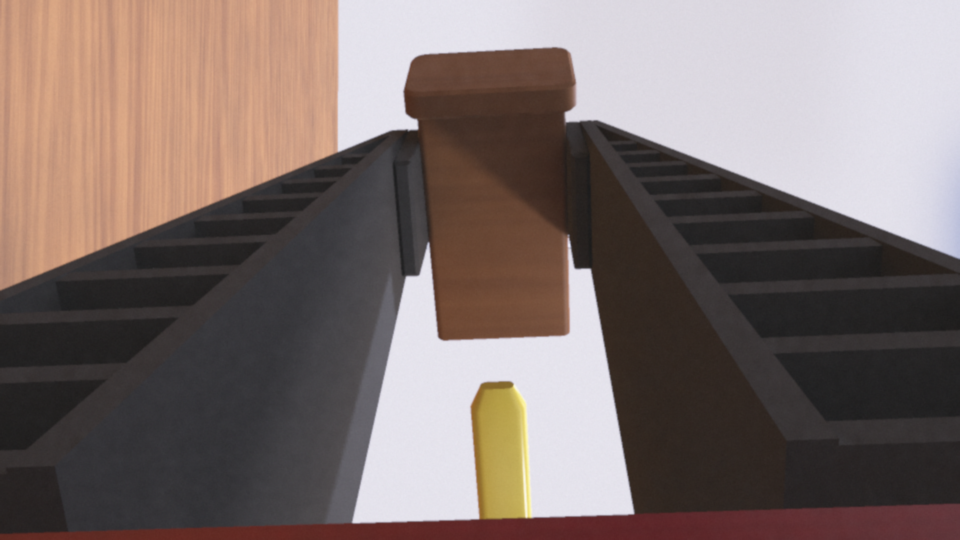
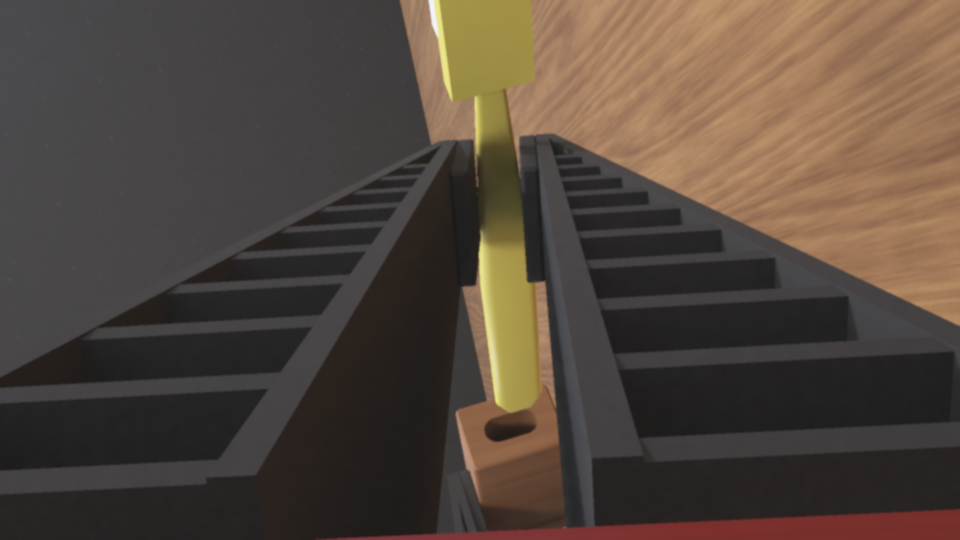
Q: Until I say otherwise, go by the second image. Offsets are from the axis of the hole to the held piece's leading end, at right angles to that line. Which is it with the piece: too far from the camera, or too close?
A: Too close to the camera, 2 mm.
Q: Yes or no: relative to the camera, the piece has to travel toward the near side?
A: No
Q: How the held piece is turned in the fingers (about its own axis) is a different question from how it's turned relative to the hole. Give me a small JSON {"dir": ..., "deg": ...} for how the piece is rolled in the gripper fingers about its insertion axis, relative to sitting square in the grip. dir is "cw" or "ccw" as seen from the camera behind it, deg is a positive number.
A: {"dir": "ccw", "deg": 15.1}
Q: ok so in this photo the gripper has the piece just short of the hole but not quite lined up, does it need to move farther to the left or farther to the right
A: farther to the left
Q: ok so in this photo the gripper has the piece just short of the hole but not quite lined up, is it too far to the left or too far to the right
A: too far to the right
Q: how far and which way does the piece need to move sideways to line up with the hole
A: 2 mm left
